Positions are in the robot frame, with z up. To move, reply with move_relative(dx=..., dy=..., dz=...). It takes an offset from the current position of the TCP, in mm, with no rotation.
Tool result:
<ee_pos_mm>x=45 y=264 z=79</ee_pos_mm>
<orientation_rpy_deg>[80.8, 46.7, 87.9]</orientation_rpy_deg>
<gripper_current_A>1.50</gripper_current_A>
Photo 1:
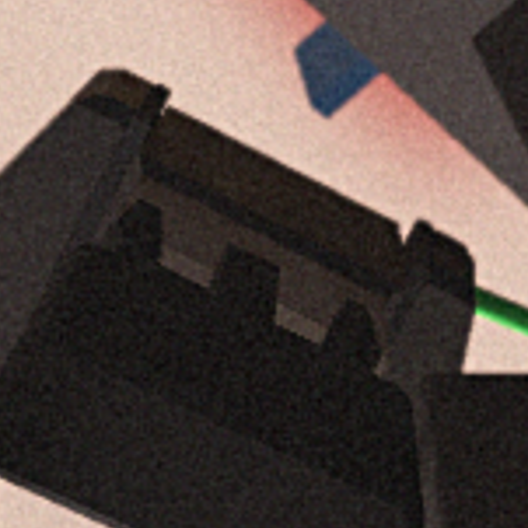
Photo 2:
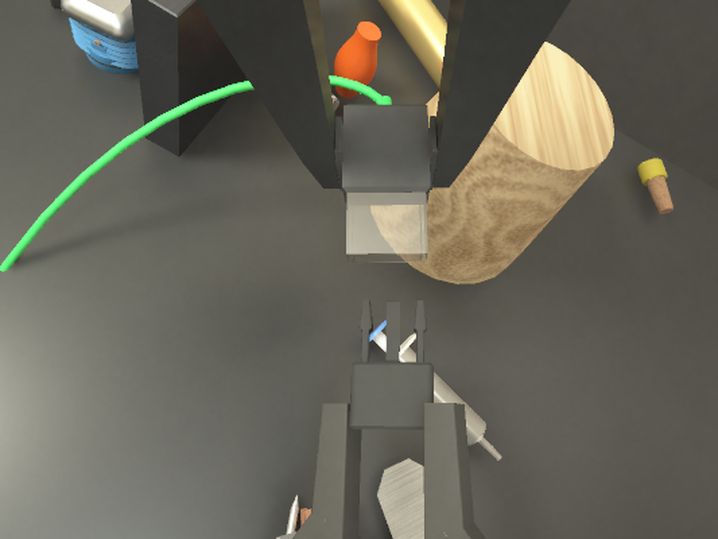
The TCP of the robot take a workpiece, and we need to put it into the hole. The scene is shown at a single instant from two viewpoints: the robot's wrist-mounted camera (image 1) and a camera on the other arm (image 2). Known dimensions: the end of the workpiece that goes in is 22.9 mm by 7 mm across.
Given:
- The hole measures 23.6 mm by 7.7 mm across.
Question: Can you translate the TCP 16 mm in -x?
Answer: move_relative(dx=-16, dy=0, dz=0)
